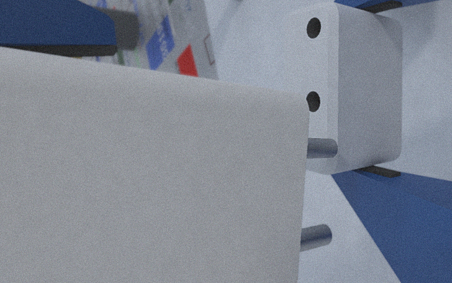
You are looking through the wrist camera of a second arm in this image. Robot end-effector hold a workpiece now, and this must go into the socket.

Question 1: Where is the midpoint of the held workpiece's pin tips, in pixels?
(329, 190)

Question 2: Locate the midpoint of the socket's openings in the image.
(313, 64)

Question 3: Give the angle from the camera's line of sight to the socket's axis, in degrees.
46

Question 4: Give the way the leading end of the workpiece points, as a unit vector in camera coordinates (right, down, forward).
[0.75, 0.11, 0.65]

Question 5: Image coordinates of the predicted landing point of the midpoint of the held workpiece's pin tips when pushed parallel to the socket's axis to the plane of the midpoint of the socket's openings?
(342, 187)

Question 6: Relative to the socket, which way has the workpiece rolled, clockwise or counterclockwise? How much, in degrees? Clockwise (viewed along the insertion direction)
1 degree counterclockwise

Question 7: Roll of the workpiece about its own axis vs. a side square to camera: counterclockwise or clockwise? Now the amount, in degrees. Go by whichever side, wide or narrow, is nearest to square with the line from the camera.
16 degrees clockwise

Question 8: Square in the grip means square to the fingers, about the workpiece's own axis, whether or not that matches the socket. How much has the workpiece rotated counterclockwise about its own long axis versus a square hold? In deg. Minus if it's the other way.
0

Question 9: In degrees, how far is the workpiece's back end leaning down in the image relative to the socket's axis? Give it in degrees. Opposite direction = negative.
-6

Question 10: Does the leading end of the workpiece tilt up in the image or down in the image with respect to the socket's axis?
Down

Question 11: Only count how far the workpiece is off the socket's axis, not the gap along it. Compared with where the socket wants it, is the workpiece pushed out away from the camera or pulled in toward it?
Pulled in

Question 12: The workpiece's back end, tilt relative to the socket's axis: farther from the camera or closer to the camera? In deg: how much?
1 degree closer

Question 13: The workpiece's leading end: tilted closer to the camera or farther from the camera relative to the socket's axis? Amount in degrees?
1 degree farther

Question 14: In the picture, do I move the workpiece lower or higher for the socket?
Move it higher in the picture.
